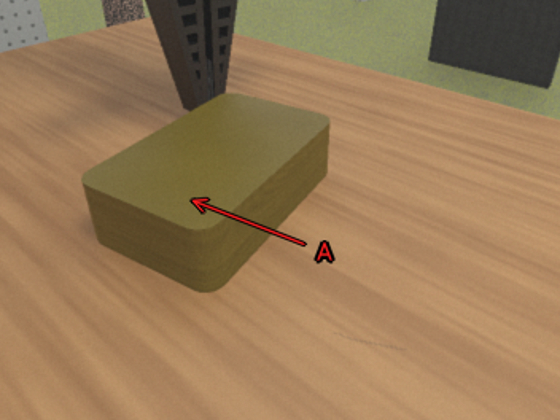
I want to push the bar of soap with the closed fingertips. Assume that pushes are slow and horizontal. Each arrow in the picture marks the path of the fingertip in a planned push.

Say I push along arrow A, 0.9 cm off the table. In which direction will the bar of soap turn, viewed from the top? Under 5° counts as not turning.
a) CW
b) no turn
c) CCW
a

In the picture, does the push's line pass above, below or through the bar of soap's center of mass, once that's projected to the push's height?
Below it

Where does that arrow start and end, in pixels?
From [304, 244] to [193, 200]
